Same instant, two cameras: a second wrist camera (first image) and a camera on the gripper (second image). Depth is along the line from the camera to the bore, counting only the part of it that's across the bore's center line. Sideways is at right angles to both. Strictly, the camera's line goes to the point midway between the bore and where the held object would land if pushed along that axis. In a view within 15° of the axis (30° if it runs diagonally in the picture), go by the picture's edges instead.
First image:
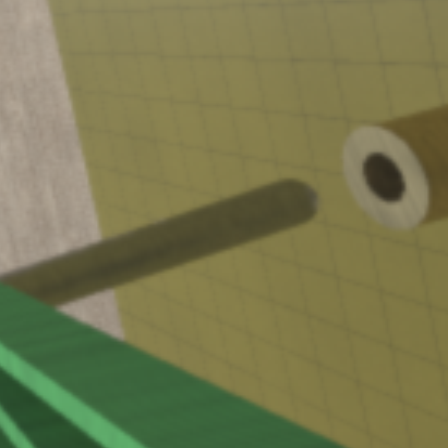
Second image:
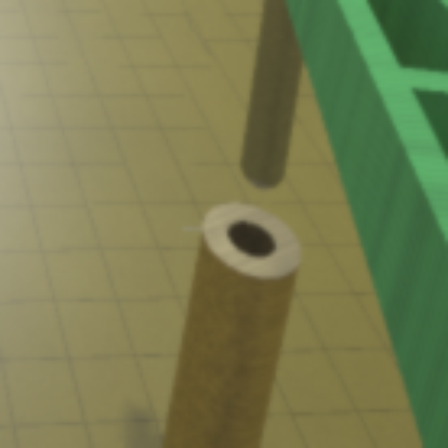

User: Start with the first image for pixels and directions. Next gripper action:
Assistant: Tilt the gripped cylinder's tail end 3° up in the image, pivoting on its tip. Shift the gripped cylinder 1 mm toward the camera. Then slide it straight in.
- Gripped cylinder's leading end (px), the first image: (312,195)
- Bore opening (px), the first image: (383,177)
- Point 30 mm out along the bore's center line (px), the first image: (115,250)
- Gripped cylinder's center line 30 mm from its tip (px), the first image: (53,282)
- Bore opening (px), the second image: (251,239)
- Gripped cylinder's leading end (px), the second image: (260,183)
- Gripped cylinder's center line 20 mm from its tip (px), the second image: (282,39)
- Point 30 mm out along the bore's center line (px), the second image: (294,21)
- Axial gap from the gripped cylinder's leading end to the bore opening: 8 mm
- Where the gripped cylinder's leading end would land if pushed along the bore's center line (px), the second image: (249,235)
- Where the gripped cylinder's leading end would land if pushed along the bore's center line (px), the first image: (379,176)
